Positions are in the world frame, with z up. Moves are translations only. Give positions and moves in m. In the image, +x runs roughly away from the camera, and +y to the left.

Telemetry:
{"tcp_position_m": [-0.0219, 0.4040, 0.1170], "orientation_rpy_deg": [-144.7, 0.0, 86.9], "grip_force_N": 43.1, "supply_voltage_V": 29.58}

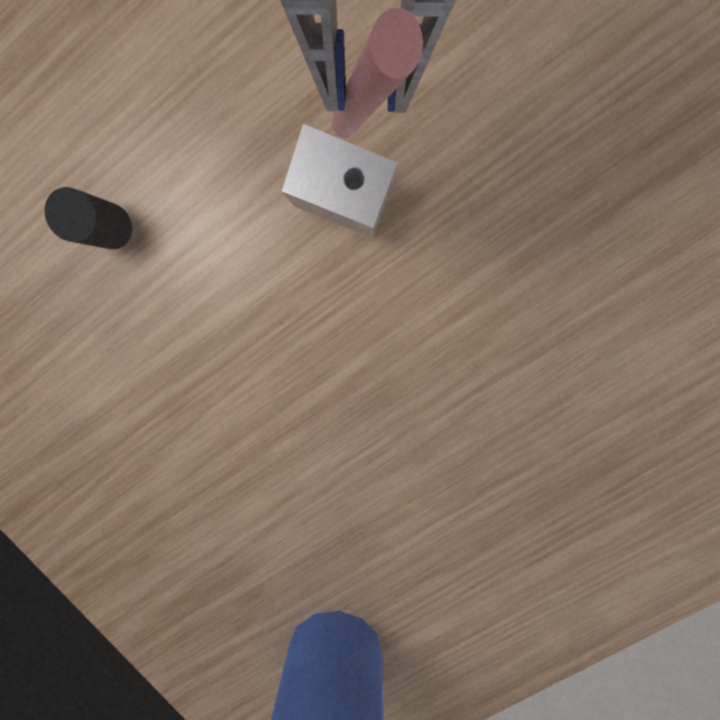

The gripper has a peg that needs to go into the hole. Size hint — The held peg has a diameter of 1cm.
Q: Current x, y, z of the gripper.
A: [-0.0219, 0.4040, 0.1170]
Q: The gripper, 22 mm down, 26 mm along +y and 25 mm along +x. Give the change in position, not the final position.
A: [0.0250, 0.0260, -0.0220]
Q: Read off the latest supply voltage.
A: 29.58 V
